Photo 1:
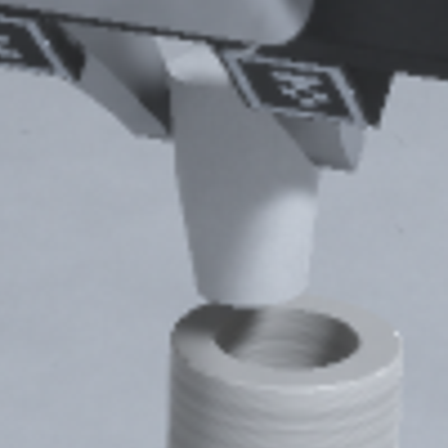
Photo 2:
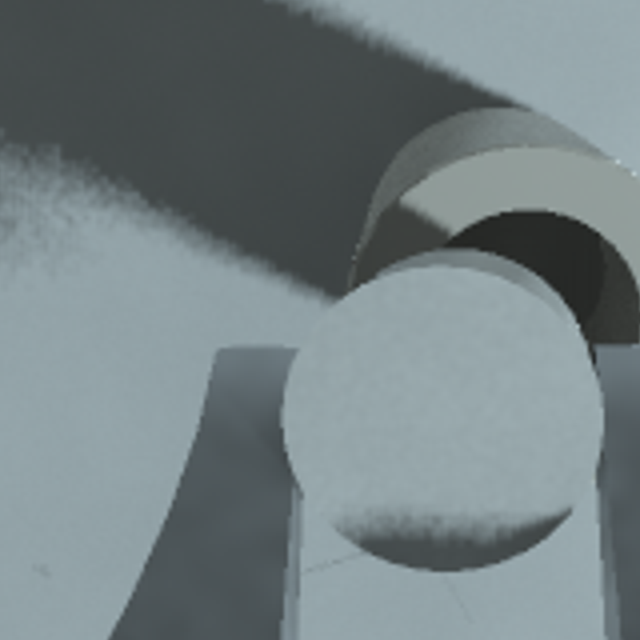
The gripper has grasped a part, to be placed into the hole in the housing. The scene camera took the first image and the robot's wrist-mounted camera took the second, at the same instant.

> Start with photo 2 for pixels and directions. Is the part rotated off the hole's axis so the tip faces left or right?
right
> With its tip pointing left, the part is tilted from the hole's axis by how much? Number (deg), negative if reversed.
-4.5
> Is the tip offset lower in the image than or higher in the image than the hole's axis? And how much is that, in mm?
0.5 mm lower
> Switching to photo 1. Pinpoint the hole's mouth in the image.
(286, 338)
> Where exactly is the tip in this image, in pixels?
(251, 287)
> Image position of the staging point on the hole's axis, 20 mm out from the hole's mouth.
(292, 198)
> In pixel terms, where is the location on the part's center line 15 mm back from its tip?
(247, 179)
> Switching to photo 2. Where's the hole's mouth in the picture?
(527, 322)
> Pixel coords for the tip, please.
(468, 343)
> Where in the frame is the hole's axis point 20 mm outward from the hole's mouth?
(544, 370)
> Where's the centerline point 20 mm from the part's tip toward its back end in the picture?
(452, 390)
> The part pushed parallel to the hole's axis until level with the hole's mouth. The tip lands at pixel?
(466, 329)
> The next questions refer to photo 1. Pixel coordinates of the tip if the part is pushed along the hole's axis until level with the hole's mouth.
(249, 332)
